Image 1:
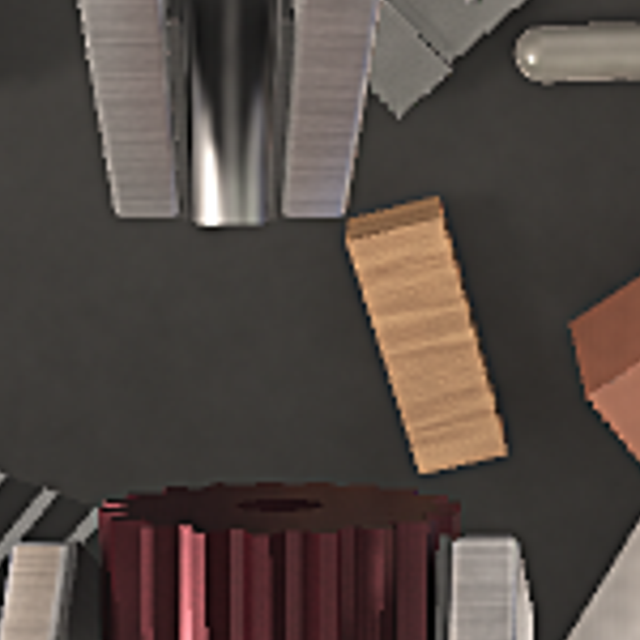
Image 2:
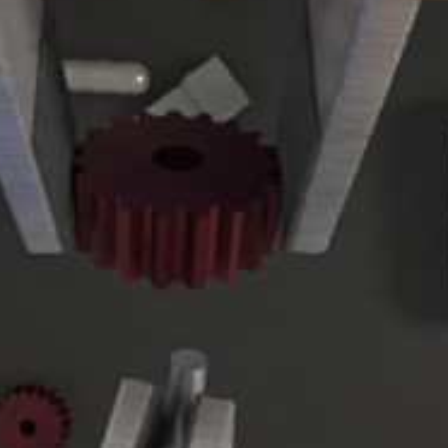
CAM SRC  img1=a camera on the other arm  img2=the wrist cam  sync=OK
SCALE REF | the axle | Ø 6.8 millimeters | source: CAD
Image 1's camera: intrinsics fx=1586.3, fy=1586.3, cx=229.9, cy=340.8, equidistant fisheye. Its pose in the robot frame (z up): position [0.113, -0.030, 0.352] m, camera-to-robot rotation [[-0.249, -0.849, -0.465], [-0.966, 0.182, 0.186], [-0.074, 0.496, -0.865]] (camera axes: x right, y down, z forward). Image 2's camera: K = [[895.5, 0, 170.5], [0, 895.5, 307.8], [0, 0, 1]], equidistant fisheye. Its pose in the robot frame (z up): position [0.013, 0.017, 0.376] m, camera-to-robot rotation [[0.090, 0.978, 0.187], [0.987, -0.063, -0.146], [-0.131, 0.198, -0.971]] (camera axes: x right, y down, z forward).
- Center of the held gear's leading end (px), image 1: [280, 505]
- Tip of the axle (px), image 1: [230, 221]
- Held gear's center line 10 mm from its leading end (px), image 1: [280, 606]
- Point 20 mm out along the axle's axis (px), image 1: [230, 428]
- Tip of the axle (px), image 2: [189, 359]
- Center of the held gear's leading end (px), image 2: [174, 226]
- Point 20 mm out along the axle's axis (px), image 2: [199, 266]
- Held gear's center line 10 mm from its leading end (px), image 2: [176, 176]
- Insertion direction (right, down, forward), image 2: [-0.08, 0.84, 0.54]
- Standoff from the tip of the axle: 27.3 mm
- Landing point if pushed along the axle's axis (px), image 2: [162, 357]
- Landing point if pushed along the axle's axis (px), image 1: [281, 222]

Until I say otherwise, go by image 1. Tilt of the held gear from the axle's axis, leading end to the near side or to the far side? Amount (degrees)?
Far side, 6.7°

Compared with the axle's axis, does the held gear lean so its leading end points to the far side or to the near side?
Far side

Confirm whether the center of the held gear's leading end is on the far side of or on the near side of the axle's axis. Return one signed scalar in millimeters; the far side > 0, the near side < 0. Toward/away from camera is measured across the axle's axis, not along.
-1.0
